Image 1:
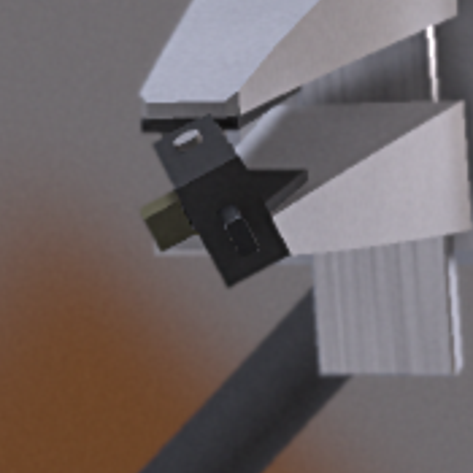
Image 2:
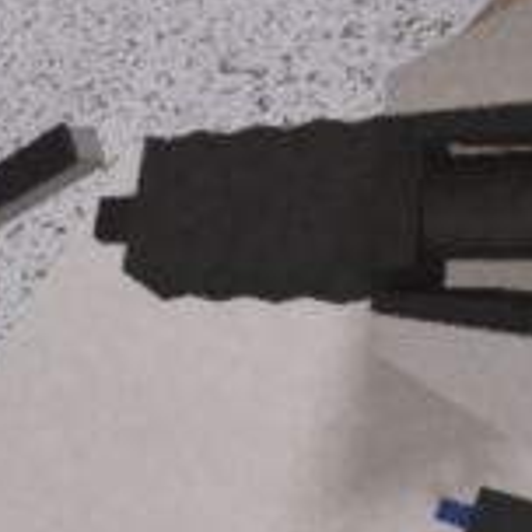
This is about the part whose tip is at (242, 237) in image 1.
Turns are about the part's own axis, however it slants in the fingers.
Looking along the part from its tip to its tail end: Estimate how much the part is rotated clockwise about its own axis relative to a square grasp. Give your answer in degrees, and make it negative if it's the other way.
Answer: -22
